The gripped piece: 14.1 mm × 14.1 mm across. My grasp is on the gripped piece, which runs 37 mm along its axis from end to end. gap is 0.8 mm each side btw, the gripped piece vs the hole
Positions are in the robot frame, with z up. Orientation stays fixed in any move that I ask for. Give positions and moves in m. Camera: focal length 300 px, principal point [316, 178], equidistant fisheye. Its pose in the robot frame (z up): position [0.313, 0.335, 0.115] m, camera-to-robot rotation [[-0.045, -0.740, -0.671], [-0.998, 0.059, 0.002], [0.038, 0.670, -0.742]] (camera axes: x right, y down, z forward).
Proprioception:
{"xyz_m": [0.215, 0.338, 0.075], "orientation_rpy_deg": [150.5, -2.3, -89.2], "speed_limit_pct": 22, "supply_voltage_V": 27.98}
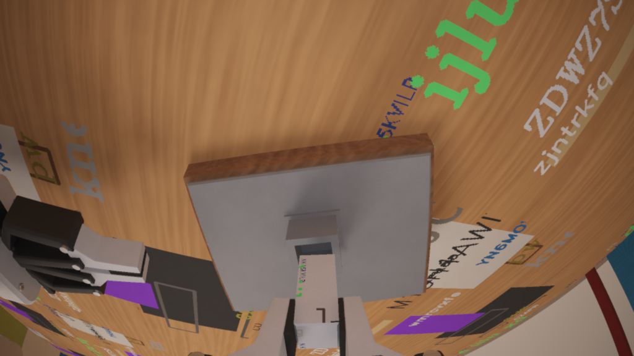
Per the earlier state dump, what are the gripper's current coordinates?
[0.215, 0.338, 0.075]
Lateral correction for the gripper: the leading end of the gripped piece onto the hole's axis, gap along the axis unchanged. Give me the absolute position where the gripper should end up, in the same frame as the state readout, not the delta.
[0.215, 0.339, 0.075]
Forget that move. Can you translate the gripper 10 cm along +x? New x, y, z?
[0.315, 0.338, 0.075]
